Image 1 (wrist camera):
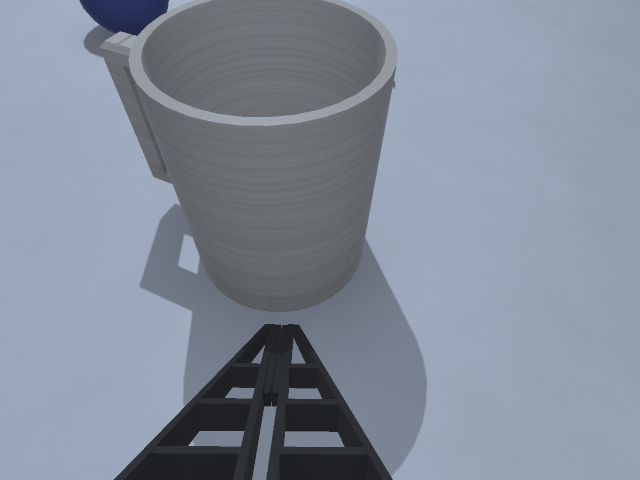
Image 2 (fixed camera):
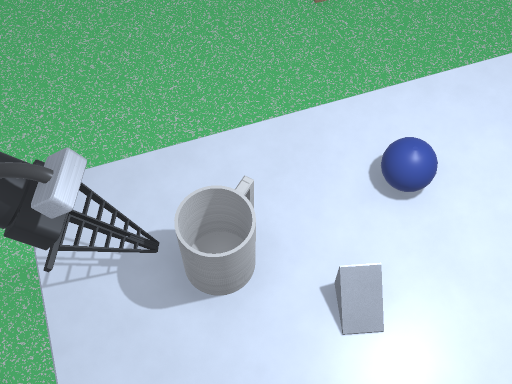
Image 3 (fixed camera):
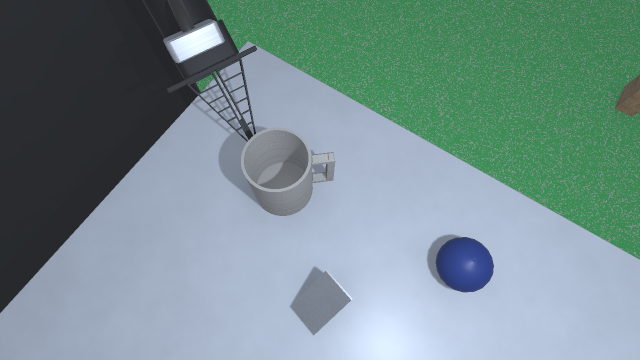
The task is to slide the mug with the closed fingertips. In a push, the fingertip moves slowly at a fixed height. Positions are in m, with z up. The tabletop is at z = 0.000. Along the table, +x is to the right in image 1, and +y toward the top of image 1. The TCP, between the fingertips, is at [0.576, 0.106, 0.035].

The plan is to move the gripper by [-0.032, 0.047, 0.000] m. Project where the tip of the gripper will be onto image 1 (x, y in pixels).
[209, 222]

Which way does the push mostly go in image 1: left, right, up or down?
up

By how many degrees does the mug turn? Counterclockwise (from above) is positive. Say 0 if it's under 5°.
-20
